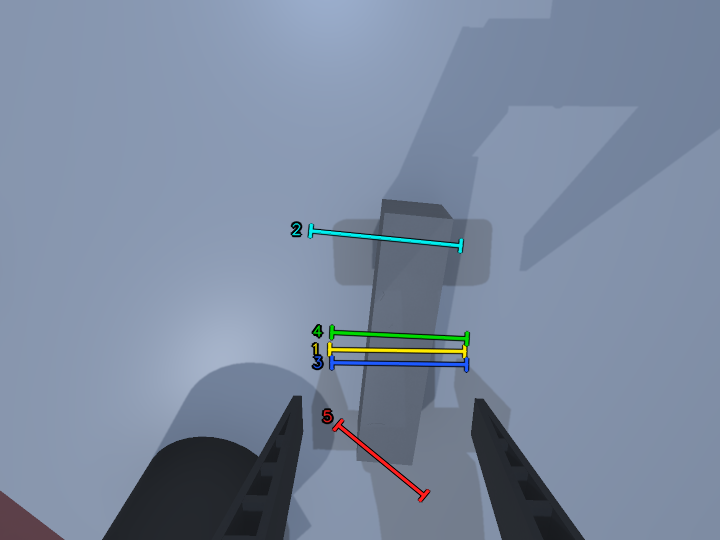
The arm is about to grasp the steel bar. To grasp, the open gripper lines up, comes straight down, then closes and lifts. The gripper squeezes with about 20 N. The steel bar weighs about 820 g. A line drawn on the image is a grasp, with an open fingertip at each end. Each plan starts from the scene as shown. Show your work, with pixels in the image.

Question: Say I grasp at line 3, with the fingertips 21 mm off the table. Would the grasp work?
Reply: Open fingertips: (331, 362) and (466, 364)
Way in: clear.
The fingers overlap it by 9 mm from their tips.
Width at the pads: 28 mm
Once gripped, the pads press on it head-on.
Weight: about 820 g
Center of mass: (397, 336), 12 mm horizontally from the middle of where it's gripped
The pads can hold that.
Answer: Yes

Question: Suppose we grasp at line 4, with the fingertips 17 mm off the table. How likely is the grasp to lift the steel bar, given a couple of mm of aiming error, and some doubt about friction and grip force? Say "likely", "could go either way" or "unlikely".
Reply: Open fingertips: (331, 332) and (466, 338)
Way in: clear.
The fingers overlap it by 13 mm from their tips.
Width at the pads: 28 mm
Once gripped, the pads press on it head-on.
Weight: about 820 g
Center of mass: (397, 336), 2 mm horizontally from the middle of where it's gripped
The pads can hold that.
Answer: likely

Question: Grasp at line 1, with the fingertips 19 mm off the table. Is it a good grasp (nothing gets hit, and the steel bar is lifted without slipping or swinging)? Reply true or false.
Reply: Open fingertips: (329, 349) and (464, 351)
Way in: clear.
The fingers overlap it by 11 mm from their tips.
Width at the pads: 28 mm
Once gripped, the pads press on it about 5° from head-on.
Weight: about 820 g
Center of mass: (397, 336), 5 mm horizontally from the middle of where it's gripped
The pads can hold that.
Answer: true
